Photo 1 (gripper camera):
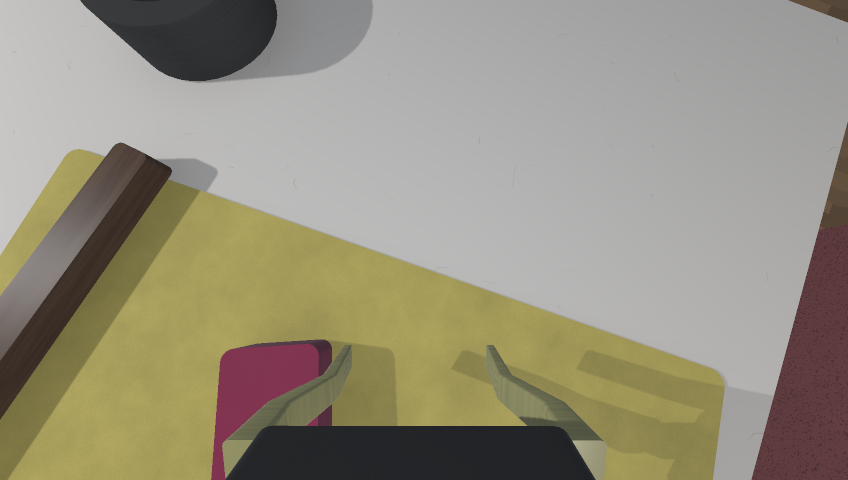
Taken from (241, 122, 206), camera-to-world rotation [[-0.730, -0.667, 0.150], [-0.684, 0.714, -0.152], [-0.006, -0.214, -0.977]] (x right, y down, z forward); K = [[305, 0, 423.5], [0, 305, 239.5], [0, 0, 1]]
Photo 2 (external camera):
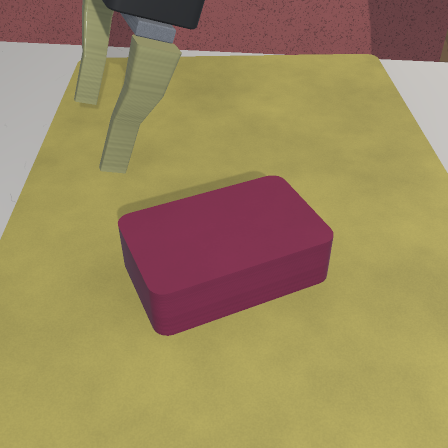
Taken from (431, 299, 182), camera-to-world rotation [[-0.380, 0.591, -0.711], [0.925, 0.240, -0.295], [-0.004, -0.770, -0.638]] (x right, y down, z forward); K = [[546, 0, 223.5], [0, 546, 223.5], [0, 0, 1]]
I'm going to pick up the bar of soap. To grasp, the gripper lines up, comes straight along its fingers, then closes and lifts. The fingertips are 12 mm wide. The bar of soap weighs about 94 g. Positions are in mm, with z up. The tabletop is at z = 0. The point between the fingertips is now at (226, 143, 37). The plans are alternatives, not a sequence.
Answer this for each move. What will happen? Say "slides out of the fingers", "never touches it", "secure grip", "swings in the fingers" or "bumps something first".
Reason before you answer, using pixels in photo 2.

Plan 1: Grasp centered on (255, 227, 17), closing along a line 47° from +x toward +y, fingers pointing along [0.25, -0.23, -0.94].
Open fingertips: (197, 193) and (262, 283)
Their height above the table: 17 mm
Way in: clear.
The fingers overlap it by 10 mm from their tips.
Width at the pads: 54 mm
Once gripped, the pads press on it head-on.
Weight: about 94 g
Center of mass: (224, 248)
The pads can hold that.
Answer: secure grip

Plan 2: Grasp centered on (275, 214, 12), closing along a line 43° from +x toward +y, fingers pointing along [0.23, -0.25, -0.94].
Open fingertips: (162, 217) and (208, 319)
Their height above the table: 12 mm
Way in: clear.
The fingers overlap it by 16 mm from their tips.
Width at the pads: 56 mm
Once gripped, the pads press on it about 5° from head-on.
Weight: about 94 g
Center of mass: (224, 248)
The pads can hold that.
Answer: secure grip

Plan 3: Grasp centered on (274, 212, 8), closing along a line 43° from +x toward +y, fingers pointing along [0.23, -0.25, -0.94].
Open fingertips: (158, 221) and (203, 322)
Their height above the table: 8 mm
Way in: clear.
The fingers overlap it by 20 mm from their tips.
Width at the pads: 55 mm
Once gripped, the pads press on it head-on.
Weight: about 94 g
Center of mass: (224, 248)
The pads can hold that.
Answer: secure grip
